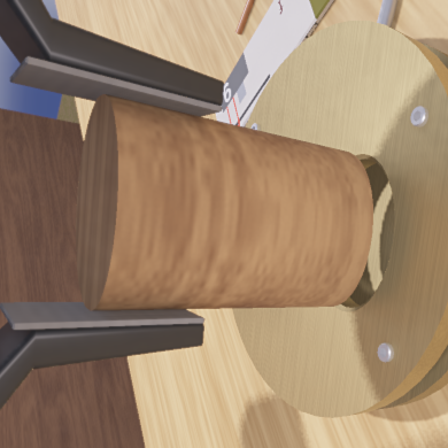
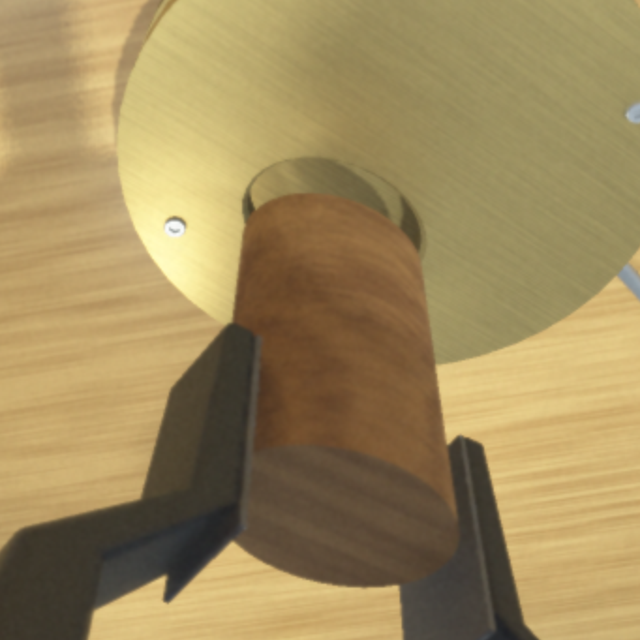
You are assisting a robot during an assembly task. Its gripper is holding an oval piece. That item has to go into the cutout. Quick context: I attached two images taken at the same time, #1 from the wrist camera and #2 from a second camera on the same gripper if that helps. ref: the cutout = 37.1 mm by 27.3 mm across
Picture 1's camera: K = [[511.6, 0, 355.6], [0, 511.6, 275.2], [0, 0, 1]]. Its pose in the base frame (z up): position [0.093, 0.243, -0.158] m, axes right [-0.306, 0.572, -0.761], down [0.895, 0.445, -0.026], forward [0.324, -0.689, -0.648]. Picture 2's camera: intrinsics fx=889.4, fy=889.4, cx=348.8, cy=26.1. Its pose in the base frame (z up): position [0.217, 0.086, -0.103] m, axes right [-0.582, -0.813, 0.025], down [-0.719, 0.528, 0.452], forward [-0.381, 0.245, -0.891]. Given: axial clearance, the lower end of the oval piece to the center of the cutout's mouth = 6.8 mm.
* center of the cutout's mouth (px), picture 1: (352, 233)
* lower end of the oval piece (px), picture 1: (334, 229)
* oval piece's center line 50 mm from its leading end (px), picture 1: (106, 205)
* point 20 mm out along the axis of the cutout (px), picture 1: (283, 226)
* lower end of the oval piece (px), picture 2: (333, 258)
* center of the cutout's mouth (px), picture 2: (335, 227)
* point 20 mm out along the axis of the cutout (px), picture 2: (337, 302)
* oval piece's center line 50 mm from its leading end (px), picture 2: (337, 507)
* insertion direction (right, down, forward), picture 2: [-0.03, -0.45, 0.89]
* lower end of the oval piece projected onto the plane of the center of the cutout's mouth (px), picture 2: (333, 234)
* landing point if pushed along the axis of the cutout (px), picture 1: (356, 231)
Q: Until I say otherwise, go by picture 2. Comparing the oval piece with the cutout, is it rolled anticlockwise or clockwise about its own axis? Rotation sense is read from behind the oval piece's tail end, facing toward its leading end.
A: anticlockwise
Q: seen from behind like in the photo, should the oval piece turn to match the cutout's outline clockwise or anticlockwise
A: clockwise
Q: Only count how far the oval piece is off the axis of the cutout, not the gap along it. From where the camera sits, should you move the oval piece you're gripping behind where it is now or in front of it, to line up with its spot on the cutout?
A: In front
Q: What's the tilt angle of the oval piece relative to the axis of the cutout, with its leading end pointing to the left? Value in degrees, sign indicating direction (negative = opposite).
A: 0
